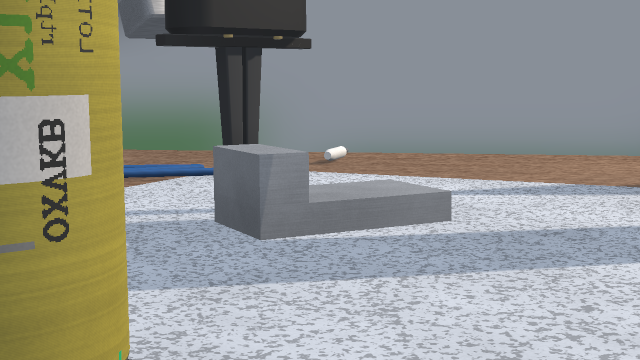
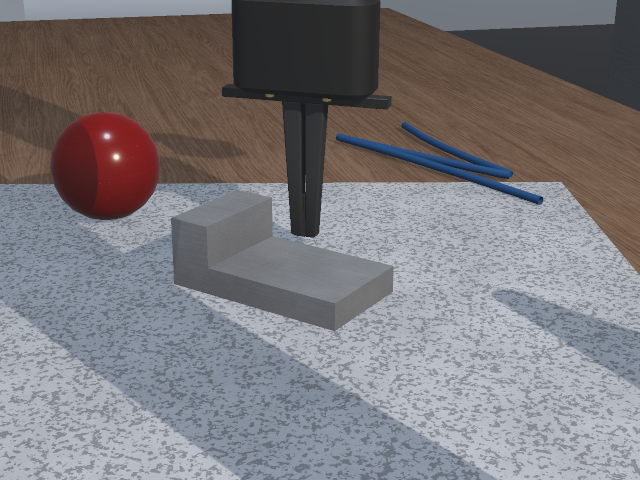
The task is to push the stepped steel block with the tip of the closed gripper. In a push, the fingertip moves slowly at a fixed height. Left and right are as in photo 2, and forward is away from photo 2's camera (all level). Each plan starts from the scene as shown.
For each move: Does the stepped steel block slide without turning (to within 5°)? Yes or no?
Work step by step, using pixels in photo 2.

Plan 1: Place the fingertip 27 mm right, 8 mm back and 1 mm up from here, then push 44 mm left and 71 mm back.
Center of mass: [266, 262]
Path: [350, 238] to [271, 285]
Looking along the push, its line passes 14 mm left of the center of mass.
Pushing on the left turns it clockwise.
Answer: No

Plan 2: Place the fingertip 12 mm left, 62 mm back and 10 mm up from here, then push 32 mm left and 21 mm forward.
Center of mass: [266, 262]
Path: [282, 257] to [227, 243]
Looking along the push, its line passes 1 mm right of the center of mass.
That leaves almost no lever to turn it.
Answer: Yes

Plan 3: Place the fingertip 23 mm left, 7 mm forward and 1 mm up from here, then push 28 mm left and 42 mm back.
Center of mass: [266, 262]
Path: [267, 228] to [215, 253]
Looking along the push, its line passes 38 mm right of the center of mass.
Pushing on the right turns it counterclockwise.
Answer: No

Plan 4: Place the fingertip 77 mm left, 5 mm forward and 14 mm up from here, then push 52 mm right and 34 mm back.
Center of mass: [266, 262]
Path: [179, 209] to [261, 228]
Looking along the push, its line passes 22 mm left of the center of mass.
Pushing on the left turns it clockwise.
Answer: No

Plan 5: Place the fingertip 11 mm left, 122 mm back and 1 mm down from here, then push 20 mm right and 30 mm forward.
Center of mass: [266, 262]
Path: [280, 323] to [320, 298]
Looking along the push, its line passes 44 mm right of the center of mass.
Pushing on the right turns it counterclockwise.
Answer: No

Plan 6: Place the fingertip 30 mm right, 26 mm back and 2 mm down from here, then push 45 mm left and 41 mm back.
Center of mass: [266, 262]
Path: [355, 254] to [275, 281]
Looking along the push, its line passes 10 mm left of the center of mass.
Pushing on the left turns it clockwise.
Answer: No

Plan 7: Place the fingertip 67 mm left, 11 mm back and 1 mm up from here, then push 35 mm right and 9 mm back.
Center of mass: [266, 262]
Path: [193, 238] to [250, 244]
Looking along the push, its line passes 35 mm left of the center of mass.
Pushing on the left turns it clockwise.
Answer: No

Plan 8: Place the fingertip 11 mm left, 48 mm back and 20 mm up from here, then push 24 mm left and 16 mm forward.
Center of mass: [266, 262]
Path: [284, 231] to [244, 221]
Looking along the push, its line passes 14 mm right of the center of mass.
Pushing on the right turns it counterclockwise.
Answer: No
